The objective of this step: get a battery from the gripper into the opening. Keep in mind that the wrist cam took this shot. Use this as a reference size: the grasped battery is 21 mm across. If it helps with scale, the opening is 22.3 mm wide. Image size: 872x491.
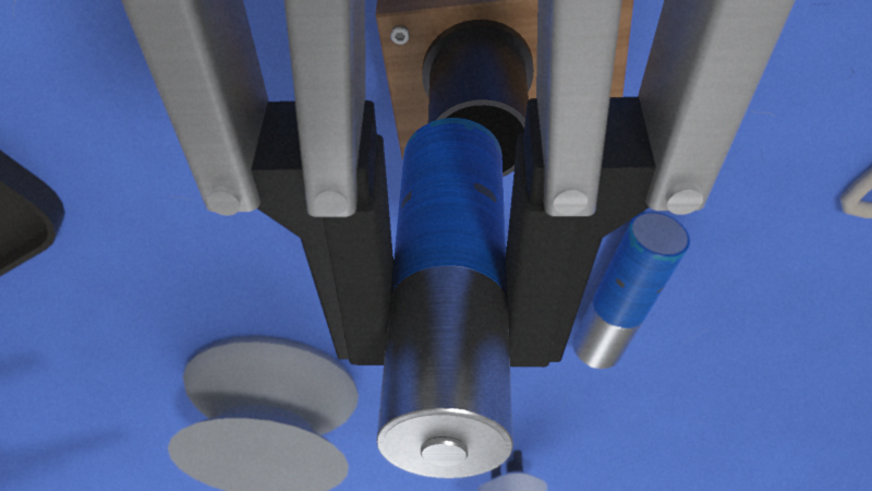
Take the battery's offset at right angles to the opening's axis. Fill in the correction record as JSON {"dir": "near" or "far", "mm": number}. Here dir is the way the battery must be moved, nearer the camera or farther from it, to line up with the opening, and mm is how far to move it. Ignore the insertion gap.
{"dir": "far", "mm": 11.2}
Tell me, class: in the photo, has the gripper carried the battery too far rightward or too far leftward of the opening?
It has carried it too far leftward.
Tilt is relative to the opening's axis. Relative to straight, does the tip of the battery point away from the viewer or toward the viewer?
away
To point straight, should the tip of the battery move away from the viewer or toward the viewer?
toward
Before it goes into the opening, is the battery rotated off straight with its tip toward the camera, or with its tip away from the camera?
It's rotated with its tip away from the camera.
